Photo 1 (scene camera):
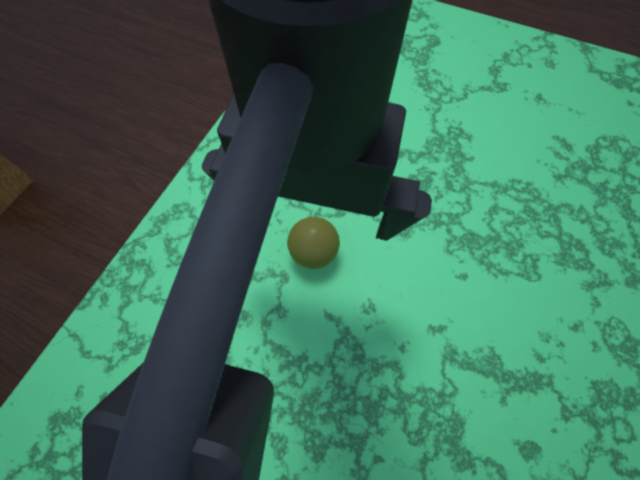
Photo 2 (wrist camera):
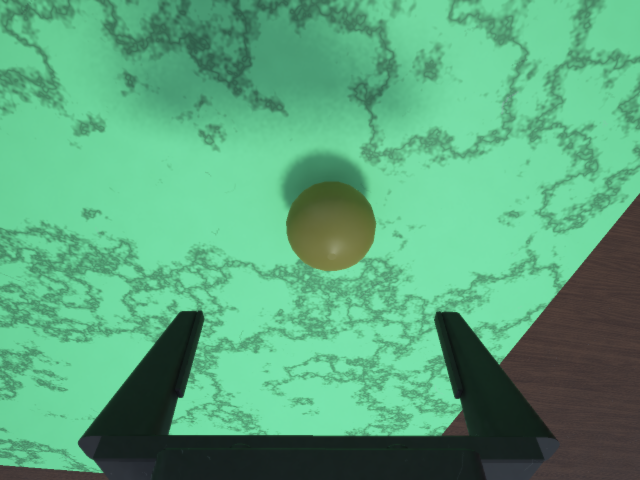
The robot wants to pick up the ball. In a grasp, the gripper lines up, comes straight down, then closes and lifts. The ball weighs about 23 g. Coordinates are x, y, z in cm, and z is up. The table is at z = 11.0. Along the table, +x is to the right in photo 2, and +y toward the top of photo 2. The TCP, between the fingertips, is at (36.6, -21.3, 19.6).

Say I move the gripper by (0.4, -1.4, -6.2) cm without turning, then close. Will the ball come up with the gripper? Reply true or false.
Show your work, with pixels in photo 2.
Open fingertips: (247, 230) and (410, 231)
Their height above the table: 2.5 cm
Way in: clear.
The fingers overlap it by 1.7 cm from their tips.
Width at the pads: 3.9 cm
Once gripped, the pads press on it about 10° from head-on.
Weight: about 23 g
Center of mass: (330, 226), 0.1 cm horizontally from the middle of where it's gripped
The pads can hold that.
Answer: true
